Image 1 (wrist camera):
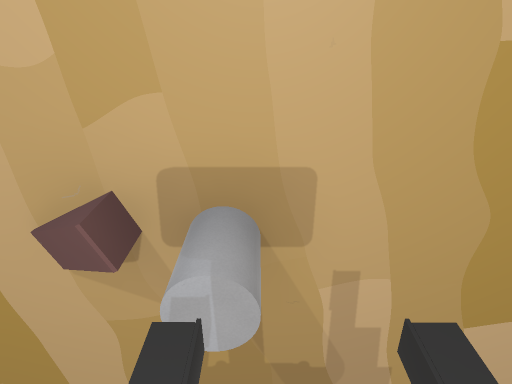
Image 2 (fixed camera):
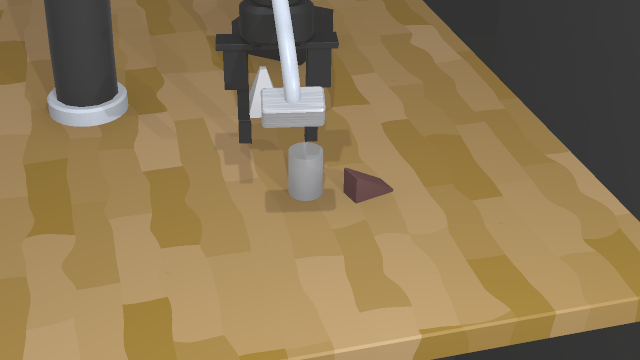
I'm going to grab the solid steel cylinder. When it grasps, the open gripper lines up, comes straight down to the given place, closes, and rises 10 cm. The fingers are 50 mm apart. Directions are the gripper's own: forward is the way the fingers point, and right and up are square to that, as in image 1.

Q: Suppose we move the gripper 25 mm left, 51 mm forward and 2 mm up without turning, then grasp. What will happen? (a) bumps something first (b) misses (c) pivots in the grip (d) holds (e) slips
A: e

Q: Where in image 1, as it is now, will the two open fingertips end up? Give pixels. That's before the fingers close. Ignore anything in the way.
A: (160, 226) and (287, 226)

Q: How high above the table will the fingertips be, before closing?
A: 19 mm

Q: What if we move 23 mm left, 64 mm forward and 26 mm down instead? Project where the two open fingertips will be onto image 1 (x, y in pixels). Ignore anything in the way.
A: (180, 262) and (287, 262)

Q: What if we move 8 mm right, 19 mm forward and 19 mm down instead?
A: (241, 328) and (393, 329)

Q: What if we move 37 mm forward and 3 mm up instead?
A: (219, 241) and (361, 241)

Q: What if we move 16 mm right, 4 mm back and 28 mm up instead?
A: (268, 252) and (510, 251)

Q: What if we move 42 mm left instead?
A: (40, 334) and (234, 334)

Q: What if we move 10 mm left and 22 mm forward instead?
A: (181, 278) and (340, 278)
